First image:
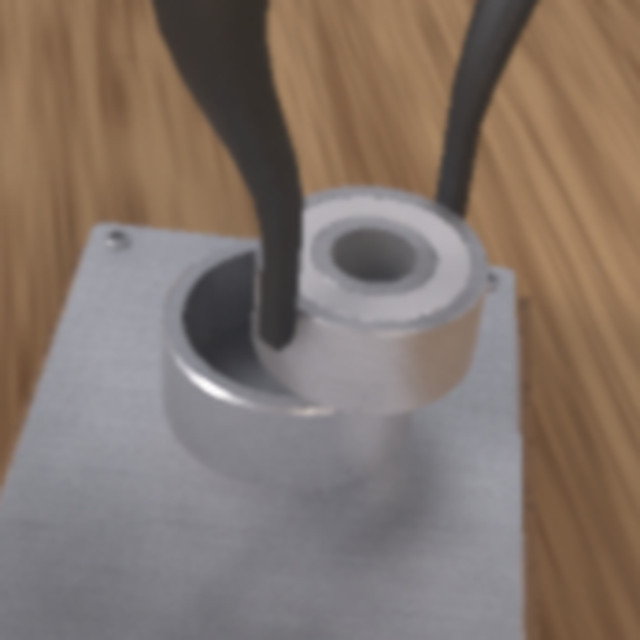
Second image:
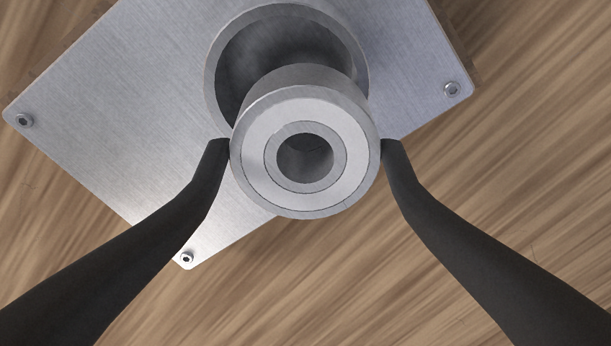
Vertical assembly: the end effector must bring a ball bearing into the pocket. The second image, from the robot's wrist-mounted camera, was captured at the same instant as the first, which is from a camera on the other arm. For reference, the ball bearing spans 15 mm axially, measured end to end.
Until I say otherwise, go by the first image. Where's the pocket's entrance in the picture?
(295, 317)
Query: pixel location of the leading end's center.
(364, 335)
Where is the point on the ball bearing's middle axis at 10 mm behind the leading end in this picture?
(371, 282)
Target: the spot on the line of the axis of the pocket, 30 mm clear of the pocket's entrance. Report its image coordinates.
(308, 148)
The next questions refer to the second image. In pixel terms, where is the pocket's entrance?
(286, 90)
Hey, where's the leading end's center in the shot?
(305, 129)
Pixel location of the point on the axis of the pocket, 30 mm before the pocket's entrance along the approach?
(279, 151)
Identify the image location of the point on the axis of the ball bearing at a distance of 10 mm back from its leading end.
(305, 148)
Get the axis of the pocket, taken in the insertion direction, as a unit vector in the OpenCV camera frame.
[-0.01, -0.51, 0.86]
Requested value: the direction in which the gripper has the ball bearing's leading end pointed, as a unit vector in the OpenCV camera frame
[-0.01, -0.51, 0.86]
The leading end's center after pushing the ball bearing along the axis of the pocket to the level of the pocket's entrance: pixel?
(305, 128)
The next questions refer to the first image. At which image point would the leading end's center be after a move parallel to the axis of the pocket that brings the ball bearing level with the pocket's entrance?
(364, 335)
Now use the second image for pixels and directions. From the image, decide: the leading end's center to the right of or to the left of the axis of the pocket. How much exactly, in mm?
4.9 mm right
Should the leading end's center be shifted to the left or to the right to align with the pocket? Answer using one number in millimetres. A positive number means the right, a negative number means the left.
-4.9
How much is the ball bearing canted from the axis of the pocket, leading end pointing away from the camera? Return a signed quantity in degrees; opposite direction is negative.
0.0
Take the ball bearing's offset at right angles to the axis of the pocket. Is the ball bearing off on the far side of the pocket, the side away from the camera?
Yes
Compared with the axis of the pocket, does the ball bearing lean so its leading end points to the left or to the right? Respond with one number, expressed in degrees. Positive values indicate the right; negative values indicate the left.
0.0
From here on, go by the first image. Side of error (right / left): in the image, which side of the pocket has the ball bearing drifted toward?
Right
